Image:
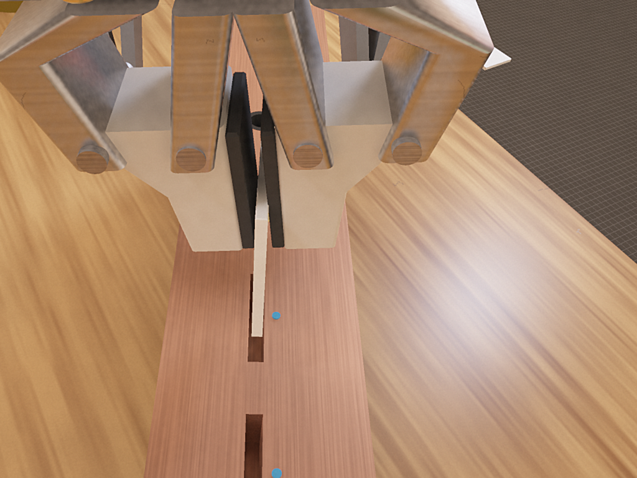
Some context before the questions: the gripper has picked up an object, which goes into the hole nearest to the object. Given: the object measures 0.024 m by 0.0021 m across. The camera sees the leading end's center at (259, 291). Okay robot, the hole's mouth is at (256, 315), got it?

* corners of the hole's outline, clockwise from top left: (250, 273), (264, 274), (263, 362), (247, 361)
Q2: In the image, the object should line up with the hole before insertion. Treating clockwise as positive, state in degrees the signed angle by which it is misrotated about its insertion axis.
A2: +1.6°
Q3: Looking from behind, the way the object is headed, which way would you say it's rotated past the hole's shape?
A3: Clockwise.
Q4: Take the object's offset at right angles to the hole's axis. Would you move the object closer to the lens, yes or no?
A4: No
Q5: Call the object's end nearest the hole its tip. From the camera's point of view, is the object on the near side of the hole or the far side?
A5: The near side.
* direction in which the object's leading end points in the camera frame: [-0.09, 0.72, 0.69]
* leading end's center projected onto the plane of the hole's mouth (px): (255, 331)
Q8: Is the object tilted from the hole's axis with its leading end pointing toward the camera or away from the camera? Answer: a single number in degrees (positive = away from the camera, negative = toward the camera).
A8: -2.1
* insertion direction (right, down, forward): [-0.12, 0.69, 0.72]
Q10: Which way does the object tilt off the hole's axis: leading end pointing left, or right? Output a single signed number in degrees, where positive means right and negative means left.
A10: 1.8
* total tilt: 2.8°
